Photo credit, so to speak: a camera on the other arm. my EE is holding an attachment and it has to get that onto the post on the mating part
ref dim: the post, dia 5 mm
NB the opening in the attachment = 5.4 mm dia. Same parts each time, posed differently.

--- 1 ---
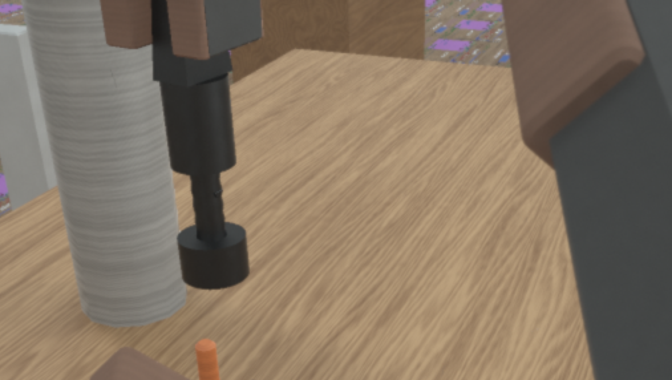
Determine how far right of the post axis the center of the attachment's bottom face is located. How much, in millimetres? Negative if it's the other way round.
4

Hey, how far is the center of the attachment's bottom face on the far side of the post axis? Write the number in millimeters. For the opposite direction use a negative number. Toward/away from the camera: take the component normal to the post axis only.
1

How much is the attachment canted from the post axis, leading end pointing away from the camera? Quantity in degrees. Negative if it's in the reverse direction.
-1

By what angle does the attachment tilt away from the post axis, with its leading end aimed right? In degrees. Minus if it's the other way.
0
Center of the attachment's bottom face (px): (216, 274)

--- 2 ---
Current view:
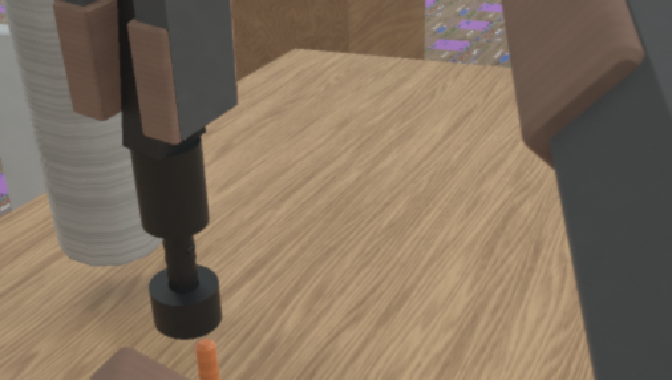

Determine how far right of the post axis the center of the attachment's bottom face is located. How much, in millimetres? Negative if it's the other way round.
-3

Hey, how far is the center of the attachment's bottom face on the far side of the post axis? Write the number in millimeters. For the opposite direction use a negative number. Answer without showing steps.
-3

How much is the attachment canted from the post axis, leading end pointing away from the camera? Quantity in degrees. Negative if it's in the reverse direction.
9

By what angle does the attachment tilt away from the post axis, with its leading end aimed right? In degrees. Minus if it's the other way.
0
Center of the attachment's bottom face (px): (188, 318)

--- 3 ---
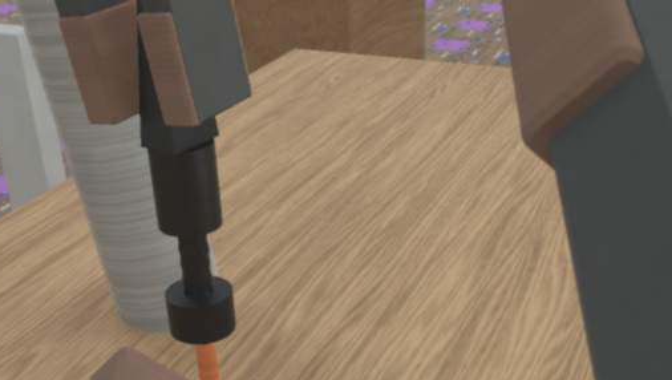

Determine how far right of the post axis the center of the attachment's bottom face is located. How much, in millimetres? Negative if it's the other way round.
0

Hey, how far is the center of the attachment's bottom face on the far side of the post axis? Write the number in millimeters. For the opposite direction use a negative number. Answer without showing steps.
0

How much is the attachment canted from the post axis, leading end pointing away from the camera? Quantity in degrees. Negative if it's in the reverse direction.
0

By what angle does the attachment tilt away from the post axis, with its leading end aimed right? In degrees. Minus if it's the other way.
0
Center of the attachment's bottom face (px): (203, 328)

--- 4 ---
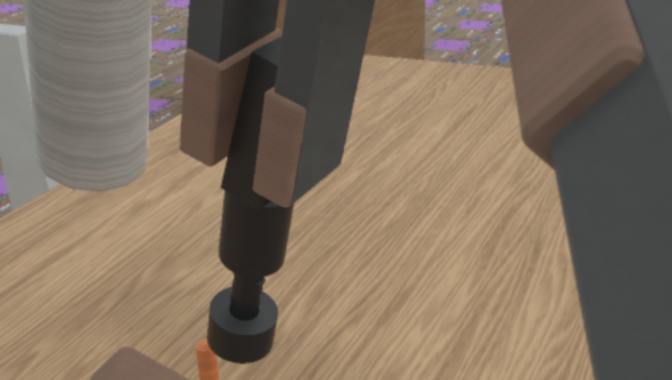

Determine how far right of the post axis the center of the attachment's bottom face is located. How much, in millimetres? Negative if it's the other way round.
8

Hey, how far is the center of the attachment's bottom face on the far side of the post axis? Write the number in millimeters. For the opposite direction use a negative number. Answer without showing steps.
-5

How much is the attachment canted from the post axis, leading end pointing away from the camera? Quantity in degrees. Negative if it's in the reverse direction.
17

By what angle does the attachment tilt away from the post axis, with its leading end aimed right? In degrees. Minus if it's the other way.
-9
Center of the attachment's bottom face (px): (240, 339)

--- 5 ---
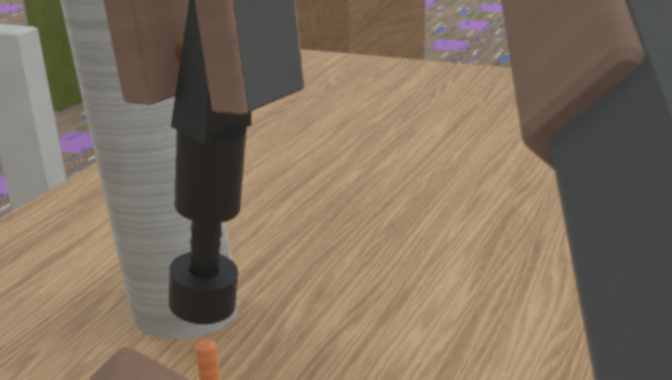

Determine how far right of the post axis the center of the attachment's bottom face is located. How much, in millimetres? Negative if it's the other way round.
0

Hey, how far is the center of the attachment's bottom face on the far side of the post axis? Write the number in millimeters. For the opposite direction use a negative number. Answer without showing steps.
1

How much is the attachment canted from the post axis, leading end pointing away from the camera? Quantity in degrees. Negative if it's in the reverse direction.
9

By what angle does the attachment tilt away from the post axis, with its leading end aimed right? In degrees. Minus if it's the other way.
-8
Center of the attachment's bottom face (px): (202, 304)

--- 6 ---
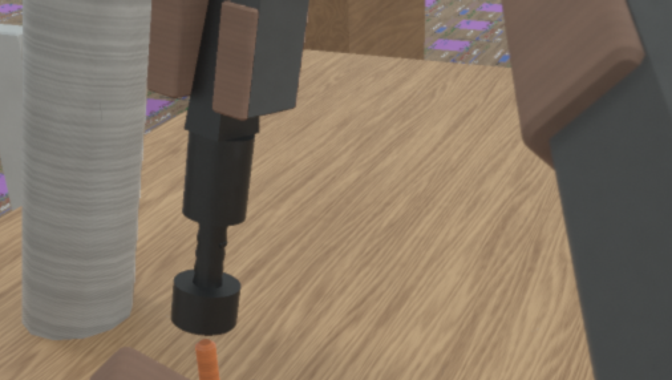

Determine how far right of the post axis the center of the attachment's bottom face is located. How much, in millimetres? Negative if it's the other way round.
0

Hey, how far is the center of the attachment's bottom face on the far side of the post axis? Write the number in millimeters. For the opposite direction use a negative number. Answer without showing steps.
1

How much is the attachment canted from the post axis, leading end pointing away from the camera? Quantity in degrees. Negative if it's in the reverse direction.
-2

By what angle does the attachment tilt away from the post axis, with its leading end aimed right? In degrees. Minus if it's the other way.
-11
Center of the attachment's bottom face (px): (203, 320)

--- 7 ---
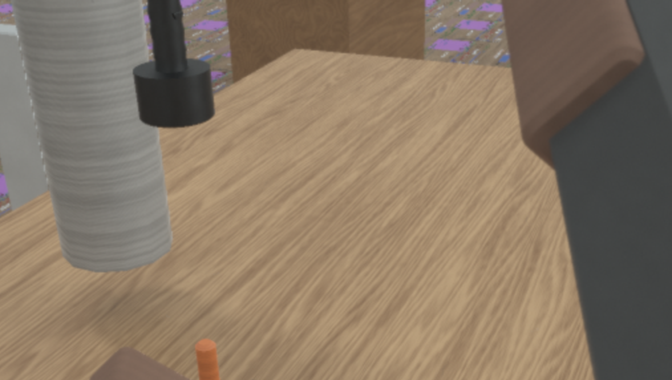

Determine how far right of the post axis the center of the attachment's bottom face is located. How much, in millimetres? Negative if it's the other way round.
0

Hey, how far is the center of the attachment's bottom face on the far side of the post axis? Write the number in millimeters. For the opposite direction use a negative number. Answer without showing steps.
0

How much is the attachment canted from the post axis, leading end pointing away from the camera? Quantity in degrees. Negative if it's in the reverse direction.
0

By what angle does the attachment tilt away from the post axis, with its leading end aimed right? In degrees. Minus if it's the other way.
0
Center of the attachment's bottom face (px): (177, 116)

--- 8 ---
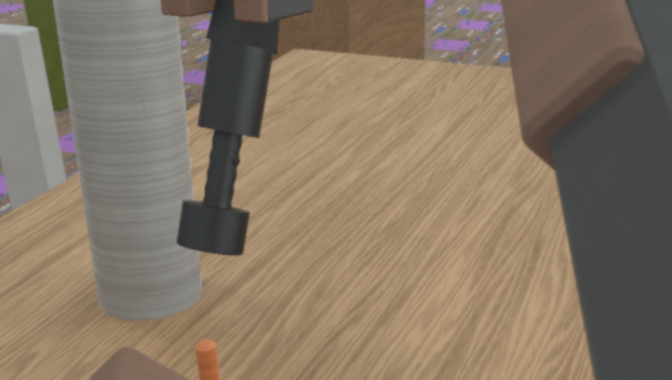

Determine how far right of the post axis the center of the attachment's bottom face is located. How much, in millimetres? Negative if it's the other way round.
4

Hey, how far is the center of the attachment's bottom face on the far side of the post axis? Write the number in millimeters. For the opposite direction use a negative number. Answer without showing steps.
5

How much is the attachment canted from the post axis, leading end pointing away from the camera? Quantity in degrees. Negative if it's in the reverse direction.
-18

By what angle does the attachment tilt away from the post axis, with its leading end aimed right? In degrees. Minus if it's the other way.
-15
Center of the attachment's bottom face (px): (209, 249)
